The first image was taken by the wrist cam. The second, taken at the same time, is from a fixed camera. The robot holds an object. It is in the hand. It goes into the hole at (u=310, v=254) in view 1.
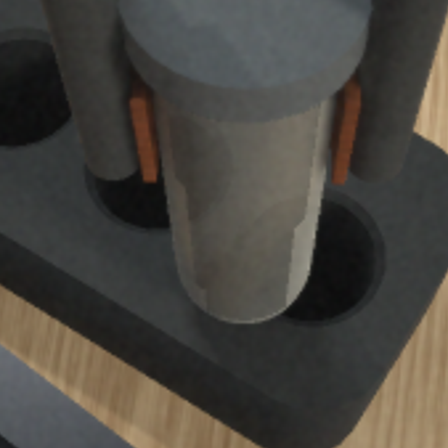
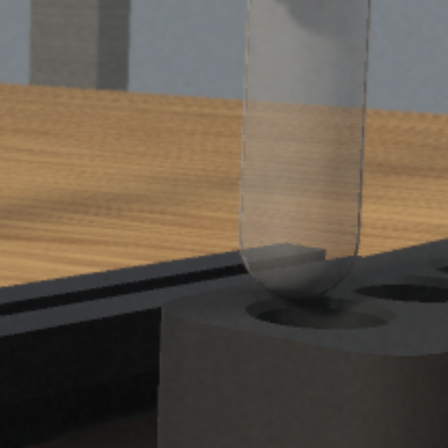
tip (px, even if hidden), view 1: x=243, y=279
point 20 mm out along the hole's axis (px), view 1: x=320, y=201
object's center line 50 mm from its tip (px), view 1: x=244, y=125
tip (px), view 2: x=296, y=297
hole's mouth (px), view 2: x=321, y=312
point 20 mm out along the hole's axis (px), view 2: x=327, y=184
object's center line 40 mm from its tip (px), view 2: x=307, y=47
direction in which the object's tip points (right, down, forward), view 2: [-0.04, 0.99, 0.11]
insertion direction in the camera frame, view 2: [-0.04, 0.99, 0.13]
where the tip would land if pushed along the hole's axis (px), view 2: x=296, y=298
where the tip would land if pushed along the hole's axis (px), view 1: x=243, y=279
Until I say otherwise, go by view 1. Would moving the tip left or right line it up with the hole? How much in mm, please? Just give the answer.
right, 9.6 mm
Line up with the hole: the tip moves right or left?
right
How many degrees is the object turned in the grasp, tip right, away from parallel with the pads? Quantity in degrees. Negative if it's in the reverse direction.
0.0
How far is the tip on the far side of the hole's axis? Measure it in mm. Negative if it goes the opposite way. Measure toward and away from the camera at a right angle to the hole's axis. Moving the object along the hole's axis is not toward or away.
-5.6
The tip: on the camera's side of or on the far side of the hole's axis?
camera's side
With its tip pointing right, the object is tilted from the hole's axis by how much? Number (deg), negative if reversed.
0.9
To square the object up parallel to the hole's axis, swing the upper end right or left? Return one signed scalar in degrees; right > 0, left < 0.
0.9
